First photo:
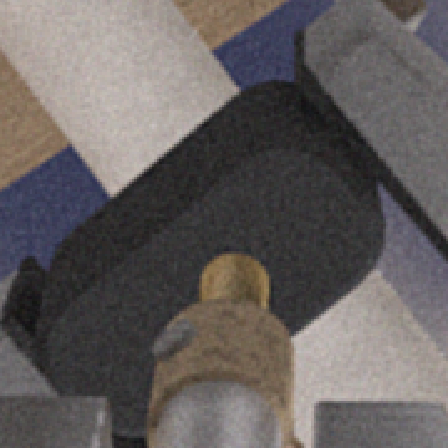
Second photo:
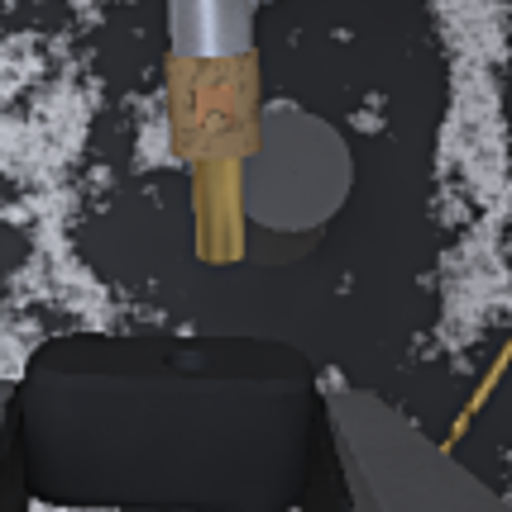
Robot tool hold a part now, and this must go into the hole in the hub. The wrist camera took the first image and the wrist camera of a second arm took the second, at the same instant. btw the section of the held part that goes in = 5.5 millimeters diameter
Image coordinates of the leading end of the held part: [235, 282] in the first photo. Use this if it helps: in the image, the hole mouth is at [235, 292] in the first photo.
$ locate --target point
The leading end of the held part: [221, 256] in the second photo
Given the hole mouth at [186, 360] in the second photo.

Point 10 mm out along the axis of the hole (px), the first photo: [235, 339]
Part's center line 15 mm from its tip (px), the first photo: [225, 373]
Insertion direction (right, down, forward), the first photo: [-0.03, -0.45, 0.89]
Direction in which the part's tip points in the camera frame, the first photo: [0.02, -0.51, 0.86]
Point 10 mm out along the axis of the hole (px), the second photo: [189, 277]
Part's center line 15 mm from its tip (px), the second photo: [215, 128]
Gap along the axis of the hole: 11.4 mm
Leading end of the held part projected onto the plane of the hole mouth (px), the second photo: [217, 348]
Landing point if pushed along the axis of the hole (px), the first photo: [234, 232]
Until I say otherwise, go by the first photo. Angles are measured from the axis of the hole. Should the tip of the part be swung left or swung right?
It should be swung left.
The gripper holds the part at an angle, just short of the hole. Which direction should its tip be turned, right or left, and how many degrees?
Left, 2.9 degrees
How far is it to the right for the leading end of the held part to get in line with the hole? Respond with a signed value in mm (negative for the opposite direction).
0.0
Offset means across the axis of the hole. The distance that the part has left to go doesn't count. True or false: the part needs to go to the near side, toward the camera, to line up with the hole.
False
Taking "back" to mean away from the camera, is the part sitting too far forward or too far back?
too far forward
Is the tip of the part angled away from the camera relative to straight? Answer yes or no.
no
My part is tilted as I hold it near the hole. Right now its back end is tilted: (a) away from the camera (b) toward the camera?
a
